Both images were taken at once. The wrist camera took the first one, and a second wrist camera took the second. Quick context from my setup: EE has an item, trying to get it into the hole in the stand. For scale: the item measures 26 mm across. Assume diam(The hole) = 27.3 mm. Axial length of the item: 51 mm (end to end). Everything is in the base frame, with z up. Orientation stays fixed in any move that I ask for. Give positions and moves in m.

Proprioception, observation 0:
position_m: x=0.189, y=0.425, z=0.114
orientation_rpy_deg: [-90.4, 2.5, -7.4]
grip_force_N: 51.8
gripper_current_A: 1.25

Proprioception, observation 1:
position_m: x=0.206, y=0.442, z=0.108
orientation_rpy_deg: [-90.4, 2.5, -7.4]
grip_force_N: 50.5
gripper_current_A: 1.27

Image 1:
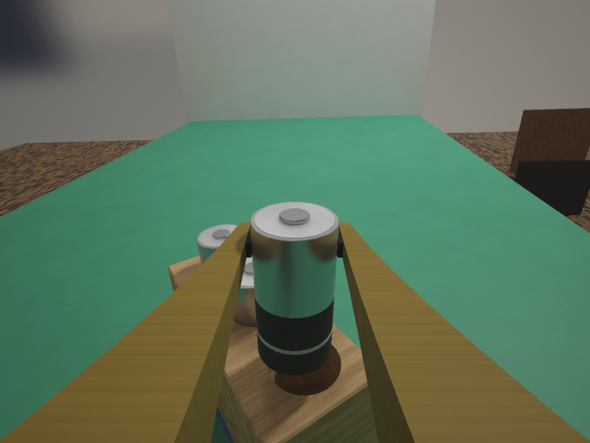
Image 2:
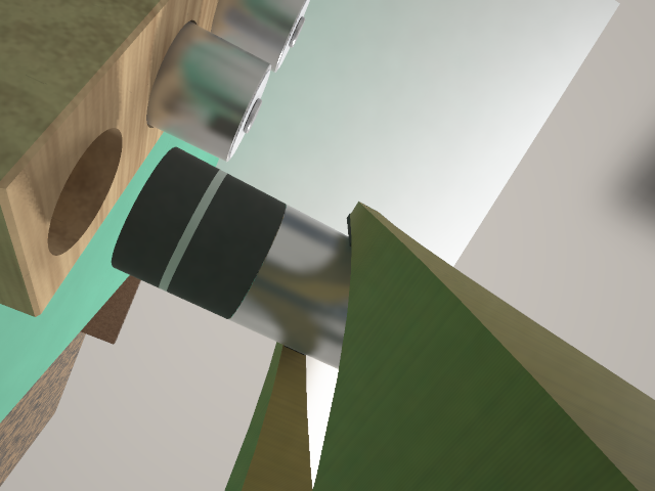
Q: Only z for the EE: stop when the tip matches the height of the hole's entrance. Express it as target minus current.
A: x=0.000, y=0.000, z=-0.011
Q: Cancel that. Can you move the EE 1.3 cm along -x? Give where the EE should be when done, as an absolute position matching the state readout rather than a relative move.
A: x=0.193, y=0.442, z=0.108
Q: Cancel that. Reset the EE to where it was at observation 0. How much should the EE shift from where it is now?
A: x=-0.017, y=-0.017, z=0.006
